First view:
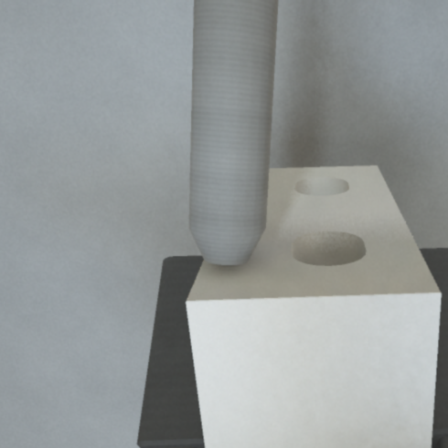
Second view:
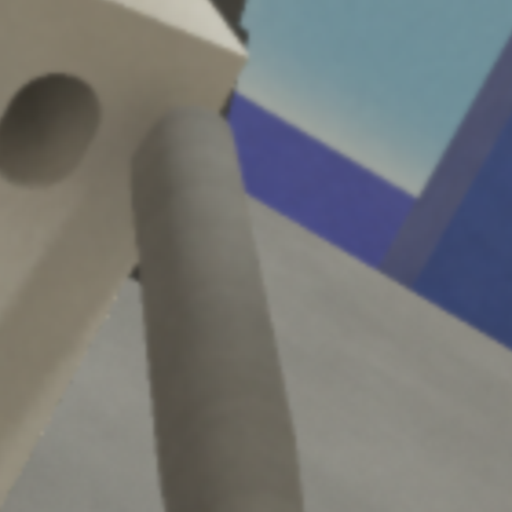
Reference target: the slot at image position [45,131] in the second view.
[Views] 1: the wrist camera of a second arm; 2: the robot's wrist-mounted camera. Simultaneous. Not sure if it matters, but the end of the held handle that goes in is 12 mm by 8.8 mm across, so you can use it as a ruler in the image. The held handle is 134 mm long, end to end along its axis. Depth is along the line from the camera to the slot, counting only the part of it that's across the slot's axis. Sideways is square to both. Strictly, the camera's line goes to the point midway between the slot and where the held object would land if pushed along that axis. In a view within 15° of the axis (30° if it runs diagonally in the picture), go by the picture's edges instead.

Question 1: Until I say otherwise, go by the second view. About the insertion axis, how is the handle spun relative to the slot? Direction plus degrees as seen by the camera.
CW 3°
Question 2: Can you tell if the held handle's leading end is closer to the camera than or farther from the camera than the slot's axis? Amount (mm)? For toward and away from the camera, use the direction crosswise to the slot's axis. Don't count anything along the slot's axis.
6.9 mm farther
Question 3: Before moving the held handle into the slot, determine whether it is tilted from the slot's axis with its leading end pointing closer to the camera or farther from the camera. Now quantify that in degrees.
1° closer
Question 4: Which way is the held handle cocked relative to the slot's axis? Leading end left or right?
Right
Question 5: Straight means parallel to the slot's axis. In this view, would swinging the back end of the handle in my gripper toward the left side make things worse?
Yes
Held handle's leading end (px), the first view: (227, 258)
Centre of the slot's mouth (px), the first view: (328, 247)
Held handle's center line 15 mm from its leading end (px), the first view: (232, 135)
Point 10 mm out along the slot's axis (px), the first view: (326, 173)
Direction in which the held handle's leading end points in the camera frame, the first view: [-0.08, 0.97, 0.25]
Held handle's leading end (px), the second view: (178, 134)
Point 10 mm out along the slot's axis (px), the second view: (64, 178)
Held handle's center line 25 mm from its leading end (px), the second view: (201, 285)
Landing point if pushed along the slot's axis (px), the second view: (176, 131)
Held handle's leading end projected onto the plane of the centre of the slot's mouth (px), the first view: (228, 264)
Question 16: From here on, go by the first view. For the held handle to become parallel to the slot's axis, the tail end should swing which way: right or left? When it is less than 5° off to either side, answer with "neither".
Left
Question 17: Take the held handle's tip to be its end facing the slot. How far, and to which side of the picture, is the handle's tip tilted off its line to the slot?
7° to the left
